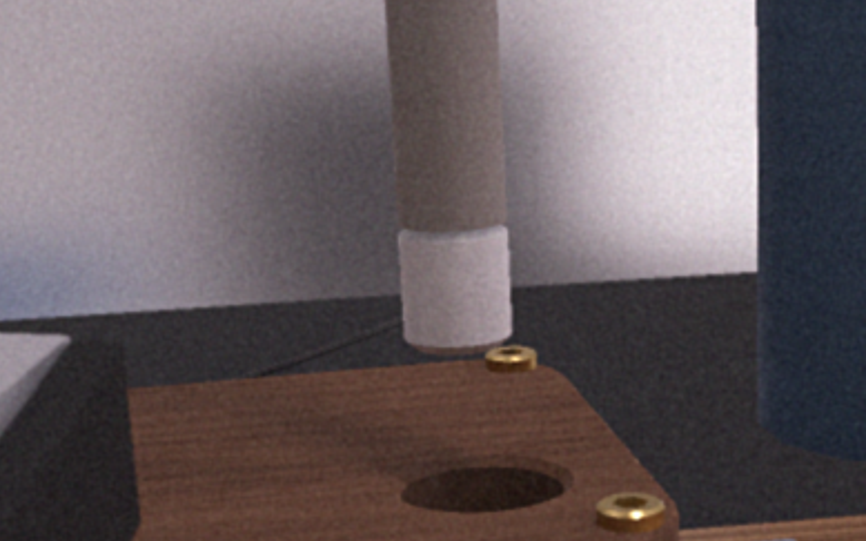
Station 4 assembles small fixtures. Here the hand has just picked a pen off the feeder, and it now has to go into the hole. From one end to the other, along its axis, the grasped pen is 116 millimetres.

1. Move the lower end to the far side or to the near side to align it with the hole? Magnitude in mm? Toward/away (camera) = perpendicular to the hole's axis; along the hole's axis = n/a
near side, 2 mm
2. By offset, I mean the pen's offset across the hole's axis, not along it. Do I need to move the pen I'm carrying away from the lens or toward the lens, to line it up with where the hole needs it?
I need to move it toward the lens.
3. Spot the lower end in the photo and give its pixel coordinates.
(458, 344)
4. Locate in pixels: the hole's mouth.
(482, 482)
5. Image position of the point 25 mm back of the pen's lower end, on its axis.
(444, 74)
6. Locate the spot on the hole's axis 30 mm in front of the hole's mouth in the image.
(467, 165)
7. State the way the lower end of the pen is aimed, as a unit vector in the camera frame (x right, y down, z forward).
[0.04, 0.96, 0.29]
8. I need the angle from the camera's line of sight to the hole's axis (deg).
72 degrees
